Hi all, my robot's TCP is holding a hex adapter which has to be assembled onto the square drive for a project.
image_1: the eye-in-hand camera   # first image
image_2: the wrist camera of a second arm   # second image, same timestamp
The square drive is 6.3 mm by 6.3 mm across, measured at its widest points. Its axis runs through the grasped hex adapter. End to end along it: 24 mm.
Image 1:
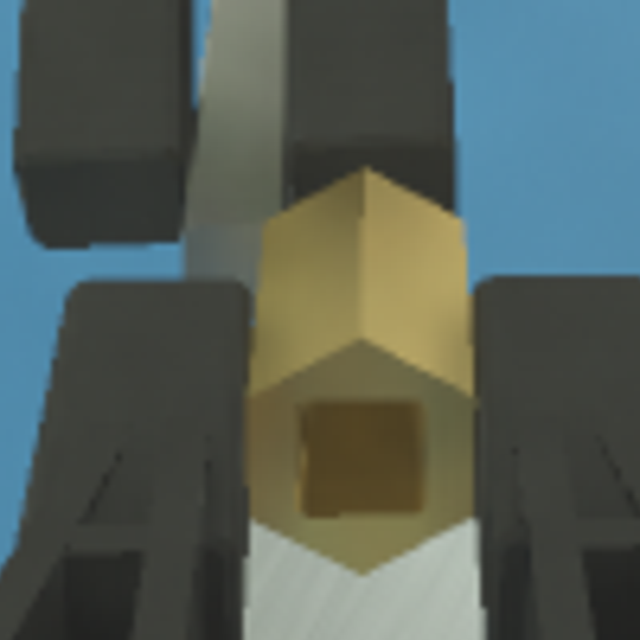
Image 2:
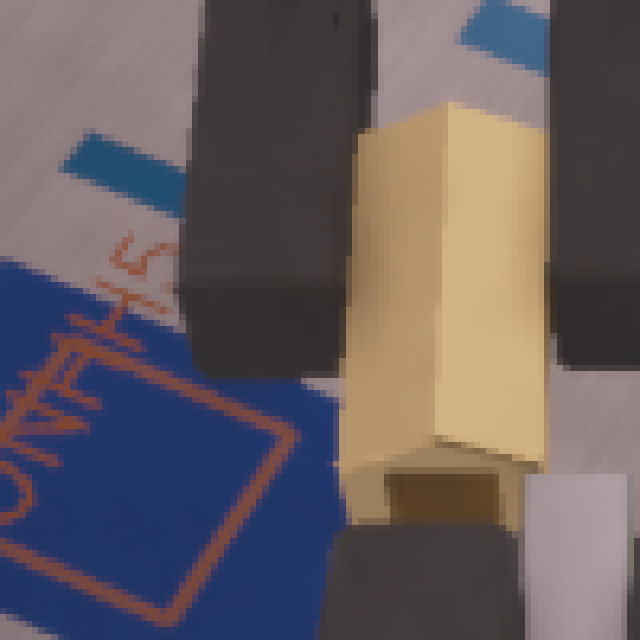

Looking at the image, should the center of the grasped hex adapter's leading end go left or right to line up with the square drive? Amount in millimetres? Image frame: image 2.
8 mm right
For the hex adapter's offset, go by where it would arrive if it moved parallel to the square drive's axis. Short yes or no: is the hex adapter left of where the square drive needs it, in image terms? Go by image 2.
Yes
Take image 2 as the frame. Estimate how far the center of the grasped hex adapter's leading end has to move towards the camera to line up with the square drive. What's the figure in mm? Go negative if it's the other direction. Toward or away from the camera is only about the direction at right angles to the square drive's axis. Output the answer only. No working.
0
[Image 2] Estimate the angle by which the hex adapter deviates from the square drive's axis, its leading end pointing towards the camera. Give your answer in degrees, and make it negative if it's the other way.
-3
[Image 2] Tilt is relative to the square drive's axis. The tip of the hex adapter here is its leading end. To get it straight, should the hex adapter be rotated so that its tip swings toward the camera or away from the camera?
Toward the camera
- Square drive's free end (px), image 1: (235, 271)
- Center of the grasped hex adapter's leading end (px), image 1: (364, 272)
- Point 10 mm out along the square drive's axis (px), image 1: (229, 350)
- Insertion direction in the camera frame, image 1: [-0.03, -0.28, 0.96]
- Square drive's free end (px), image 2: (575, 501)
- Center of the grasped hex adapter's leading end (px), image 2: (444, 497)
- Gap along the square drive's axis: 0 mm
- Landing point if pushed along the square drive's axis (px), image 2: (444, 504)
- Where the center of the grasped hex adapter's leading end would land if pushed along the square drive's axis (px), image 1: (364, 269)
